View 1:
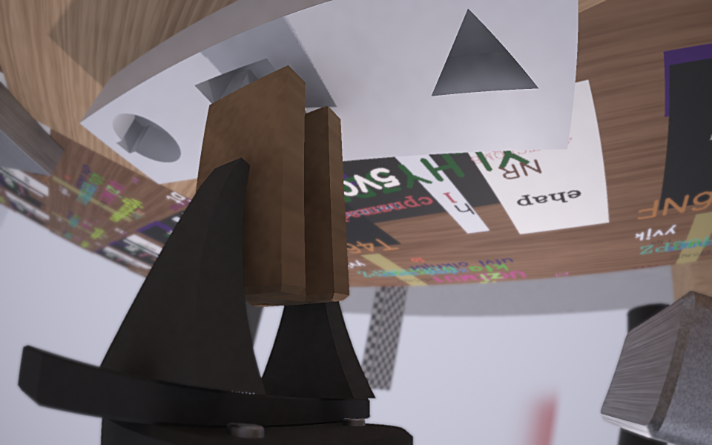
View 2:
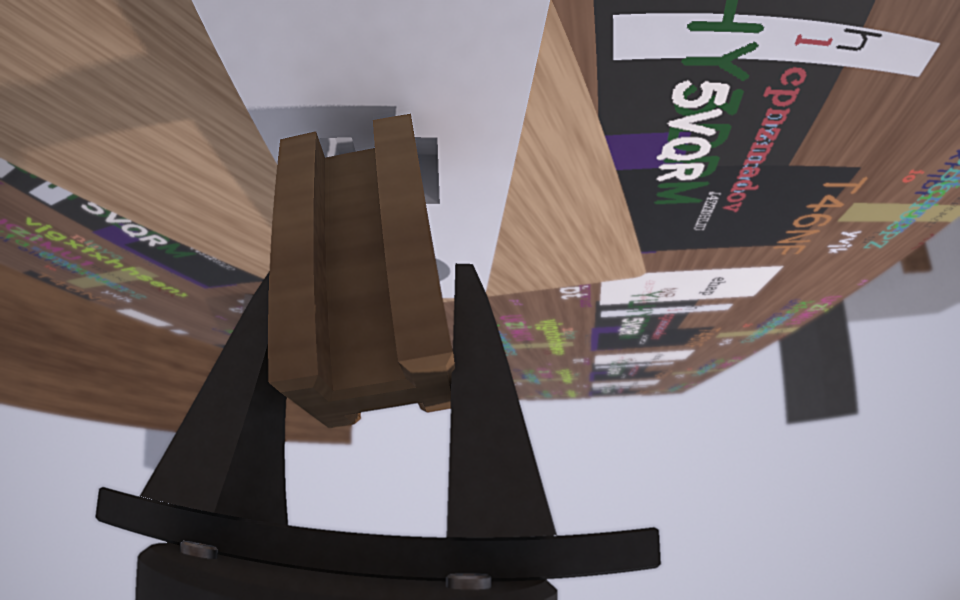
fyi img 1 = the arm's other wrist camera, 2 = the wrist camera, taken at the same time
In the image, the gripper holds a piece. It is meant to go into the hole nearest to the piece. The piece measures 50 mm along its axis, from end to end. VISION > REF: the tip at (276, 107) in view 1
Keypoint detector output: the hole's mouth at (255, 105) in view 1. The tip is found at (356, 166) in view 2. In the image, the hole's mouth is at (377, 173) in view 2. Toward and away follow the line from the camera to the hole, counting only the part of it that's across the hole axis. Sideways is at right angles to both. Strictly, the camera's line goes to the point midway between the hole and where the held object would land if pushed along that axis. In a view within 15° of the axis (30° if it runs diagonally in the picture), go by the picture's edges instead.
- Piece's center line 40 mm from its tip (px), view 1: (270, 256)
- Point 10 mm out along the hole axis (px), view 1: (243, 131)
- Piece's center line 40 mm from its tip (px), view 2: (370, 344)
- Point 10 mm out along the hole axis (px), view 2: (373, 211)
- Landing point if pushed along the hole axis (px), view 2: (360, 144)
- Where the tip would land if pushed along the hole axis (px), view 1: (283, 92)

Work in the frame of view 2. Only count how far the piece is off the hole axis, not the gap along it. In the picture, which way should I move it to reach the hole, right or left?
right

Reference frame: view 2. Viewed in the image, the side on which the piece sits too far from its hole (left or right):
Left

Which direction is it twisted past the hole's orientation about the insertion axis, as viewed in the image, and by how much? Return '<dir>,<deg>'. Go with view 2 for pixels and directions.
counterclockwise,2.0

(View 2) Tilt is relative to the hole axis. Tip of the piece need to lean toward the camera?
Yes

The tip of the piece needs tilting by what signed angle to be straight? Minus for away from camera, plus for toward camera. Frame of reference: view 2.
+13.1°

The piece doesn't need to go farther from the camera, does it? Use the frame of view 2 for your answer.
Yes, it does.

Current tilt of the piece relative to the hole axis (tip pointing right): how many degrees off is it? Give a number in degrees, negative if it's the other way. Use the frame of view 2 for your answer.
-8.6

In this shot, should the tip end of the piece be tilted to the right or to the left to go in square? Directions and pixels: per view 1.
It should be tilted to the right.

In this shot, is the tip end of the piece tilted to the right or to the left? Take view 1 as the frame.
It's tilted to the left.

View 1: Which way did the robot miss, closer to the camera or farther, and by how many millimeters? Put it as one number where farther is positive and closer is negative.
-10.6 mm

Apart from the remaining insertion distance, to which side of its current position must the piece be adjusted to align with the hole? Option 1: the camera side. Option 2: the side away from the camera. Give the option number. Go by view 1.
2
